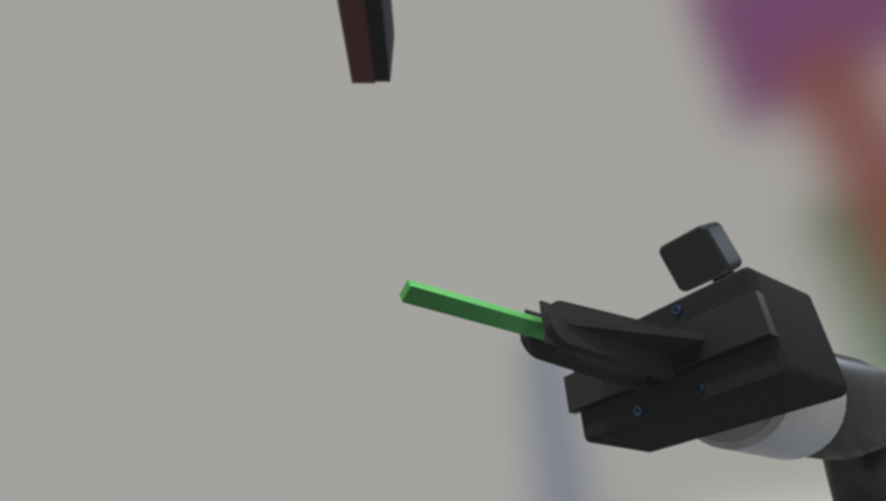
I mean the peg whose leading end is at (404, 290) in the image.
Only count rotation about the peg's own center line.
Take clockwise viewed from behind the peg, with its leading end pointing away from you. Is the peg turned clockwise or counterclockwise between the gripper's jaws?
clockwise
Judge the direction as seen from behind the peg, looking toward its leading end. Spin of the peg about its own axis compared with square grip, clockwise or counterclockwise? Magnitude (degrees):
clockwise, 30°
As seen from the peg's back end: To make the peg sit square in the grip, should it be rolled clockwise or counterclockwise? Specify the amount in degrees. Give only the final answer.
counterclockwise, 30°
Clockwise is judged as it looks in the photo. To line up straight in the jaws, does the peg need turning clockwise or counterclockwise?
clockwise
